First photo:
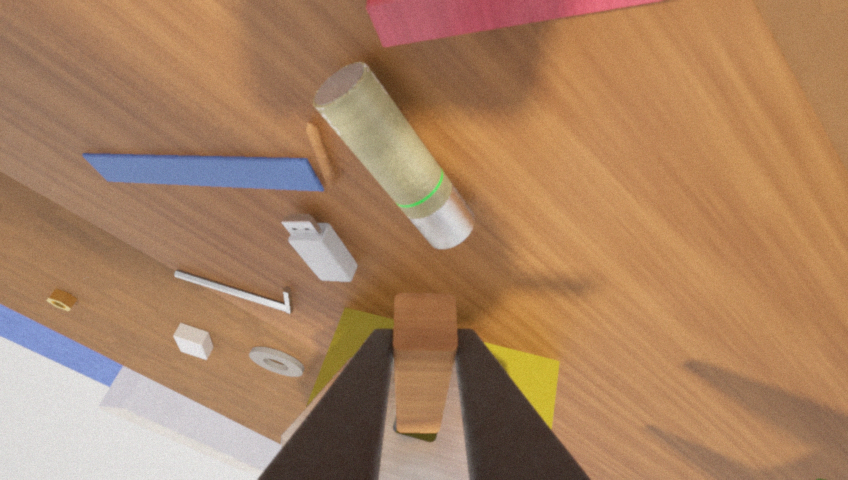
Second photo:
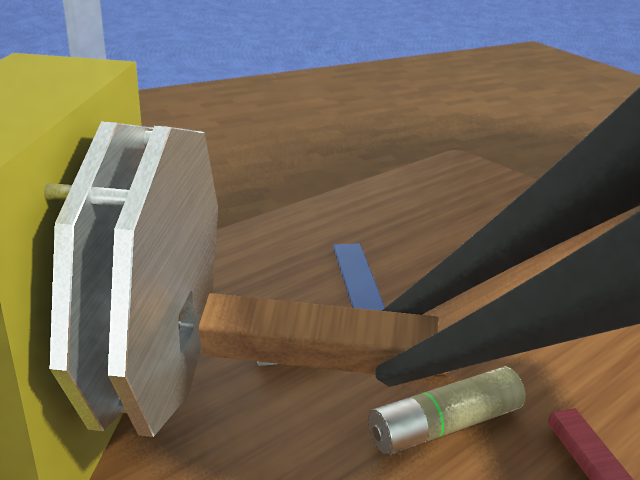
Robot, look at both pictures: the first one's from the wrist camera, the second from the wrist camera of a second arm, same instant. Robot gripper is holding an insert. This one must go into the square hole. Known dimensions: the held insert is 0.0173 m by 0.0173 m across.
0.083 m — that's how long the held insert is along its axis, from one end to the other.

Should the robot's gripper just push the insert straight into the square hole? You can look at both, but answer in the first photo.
Not yet. Twist the insert 15° clockwise, as seen from its back end. Then slide it straight in.
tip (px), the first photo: [418, 410]
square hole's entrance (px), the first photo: [418, 415]
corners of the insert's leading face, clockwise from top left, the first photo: [397, 389], [439, 389], [440, 432], [396, 432]
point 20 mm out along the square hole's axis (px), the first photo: [419, 400]
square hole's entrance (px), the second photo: [186, 322]
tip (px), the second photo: [206, 324]
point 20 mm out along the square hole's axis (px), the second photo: [240, 328]
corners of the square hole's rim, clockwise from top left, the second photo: [192, 288], [194, 328], [180, 358], [177, 316]
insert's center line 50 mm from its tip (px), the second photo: [343, 338]
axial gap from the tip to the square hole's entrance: 7.5 mm
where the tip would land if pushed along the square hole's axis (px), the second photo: [186, 322]
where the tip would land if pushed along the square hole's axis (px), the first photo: [418, 415]
